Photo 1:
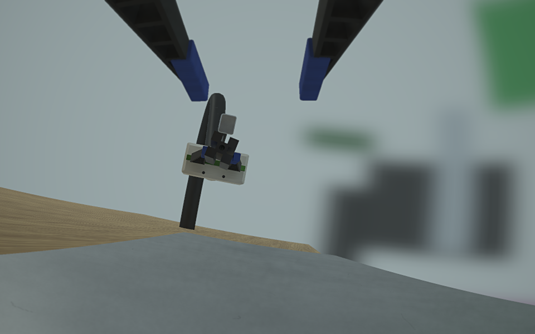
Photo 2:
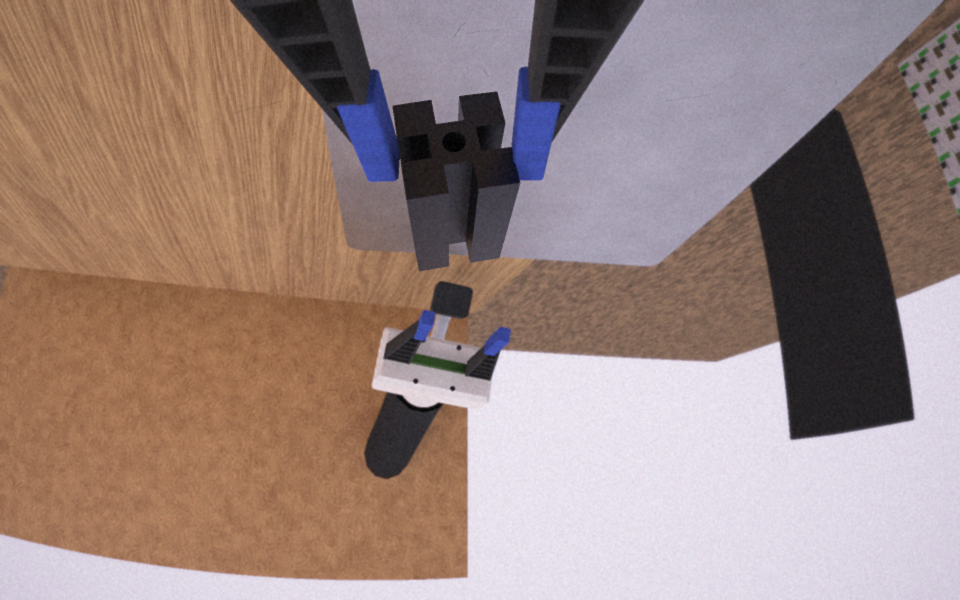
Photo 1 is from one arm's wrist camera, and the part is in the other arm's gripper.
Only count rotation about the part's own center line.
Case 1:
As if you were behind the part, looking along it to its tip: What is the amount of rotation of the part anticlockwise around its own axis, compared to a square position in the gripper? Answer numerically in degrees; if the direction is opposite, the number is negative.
10.9
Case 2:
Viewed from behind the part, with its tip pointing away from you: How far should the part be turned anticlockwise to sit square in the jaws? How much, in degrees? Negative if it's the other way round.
-10.9
